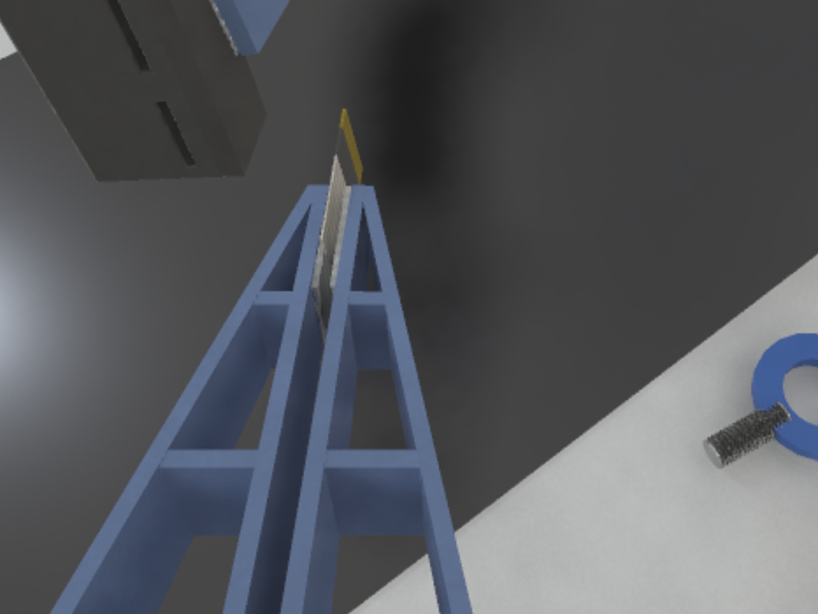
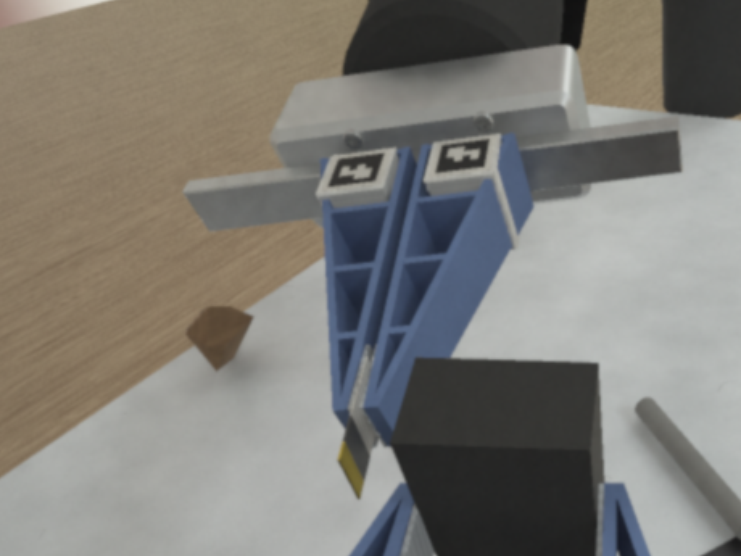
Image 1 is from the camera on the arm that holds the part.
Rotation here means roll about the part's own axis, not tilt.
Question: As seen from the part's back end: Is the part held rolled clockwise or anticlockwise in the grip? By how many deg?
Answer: 7 degrees anticlockwise
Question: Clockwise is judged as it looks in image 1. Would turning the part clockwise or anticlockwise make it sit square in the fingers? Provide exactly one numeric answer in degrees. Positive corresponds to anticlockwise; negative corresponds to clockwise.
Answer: -7
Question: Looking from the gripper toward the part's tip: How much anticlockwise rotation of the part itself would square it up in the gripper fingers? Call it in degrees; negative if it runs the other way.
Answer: -7
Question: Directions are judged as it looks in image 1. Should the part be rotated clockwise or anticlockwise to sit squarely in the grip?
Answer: clockwise
